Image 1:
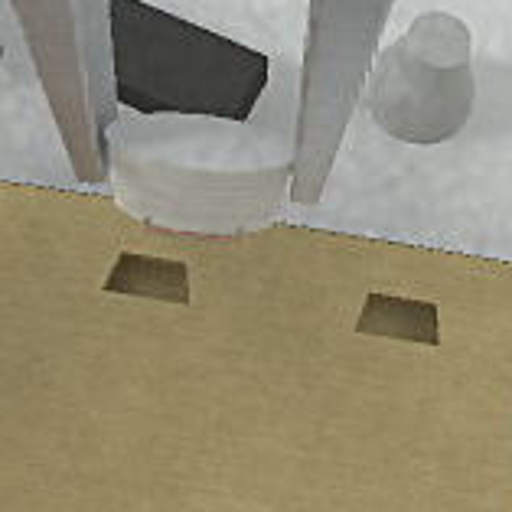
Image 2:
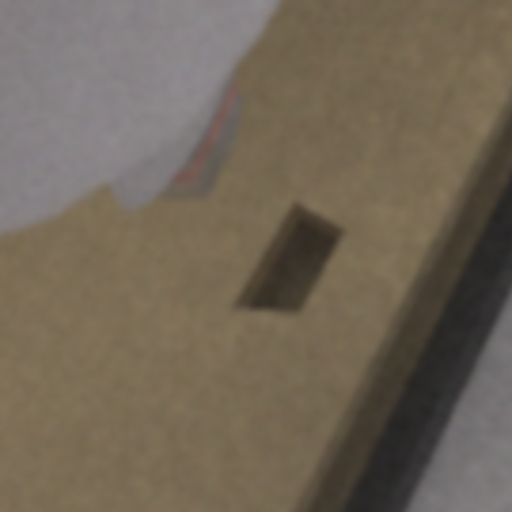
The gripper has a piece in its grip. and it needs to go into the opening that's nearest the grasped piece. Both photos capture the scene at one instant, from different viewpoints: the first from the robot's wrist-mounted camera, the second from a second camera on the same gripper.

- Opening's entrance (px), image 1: (149, 277)
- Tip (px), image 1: (194, 228)
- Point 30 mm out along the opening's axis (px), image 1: (131, 222)
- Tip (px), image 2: (204, 165)
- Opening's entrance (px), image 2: (293, 262)
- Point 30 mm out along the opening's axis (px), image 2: (233, 81)
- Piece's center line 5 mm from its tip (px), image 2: (189, 133)
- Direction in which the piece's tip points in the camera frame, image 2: [0.29, 0.55, 0.78]
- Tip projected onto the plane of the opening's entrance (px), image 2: (265, 329)
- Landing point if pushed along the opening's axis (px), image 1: (201, 279)
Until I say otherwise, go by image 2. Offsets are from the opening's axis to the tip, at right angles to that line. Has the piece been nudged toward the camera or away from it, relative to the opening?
Toward it
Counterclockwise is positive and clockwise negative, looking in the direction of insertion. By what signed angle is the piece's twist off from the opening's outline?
+4°
